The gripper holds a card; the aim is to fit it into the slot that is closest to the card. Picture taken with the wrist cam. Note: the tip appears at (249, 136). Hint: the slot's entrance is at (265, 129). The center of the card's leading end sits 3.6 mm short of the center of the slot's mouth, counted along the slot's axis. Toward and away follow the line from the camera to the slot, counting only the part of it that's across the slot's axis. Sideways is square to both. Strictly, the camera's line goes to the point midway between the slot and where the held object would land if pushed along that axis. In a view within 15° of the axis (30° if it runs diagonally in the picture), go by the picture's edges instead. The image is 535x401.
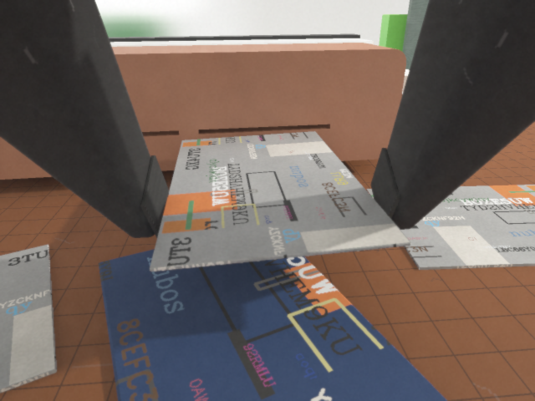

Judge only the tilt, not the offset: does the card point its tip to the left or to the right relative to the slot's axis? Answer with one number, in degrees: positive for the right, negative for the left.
0
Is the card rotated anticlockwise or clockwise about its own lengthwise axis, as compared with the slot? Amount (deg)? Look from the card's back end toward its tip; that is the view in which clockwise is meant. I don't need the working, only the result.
anticlockwise, 1°
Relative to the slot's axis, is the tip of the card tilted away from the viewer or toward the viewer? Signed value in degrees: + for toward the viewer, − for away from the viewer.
0
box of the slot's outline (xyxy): [199, 124, 329, 134]
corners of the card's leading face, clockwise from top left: (185, 139), (311, 131), (311, 133), (185, 142)
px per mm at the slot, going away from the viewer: 2.3
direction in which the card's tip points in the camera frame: [-0.13, -0.44, 0.89]
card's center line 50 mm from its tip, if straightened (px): (265, 186)
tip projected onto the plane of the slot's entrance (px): (248, 134)
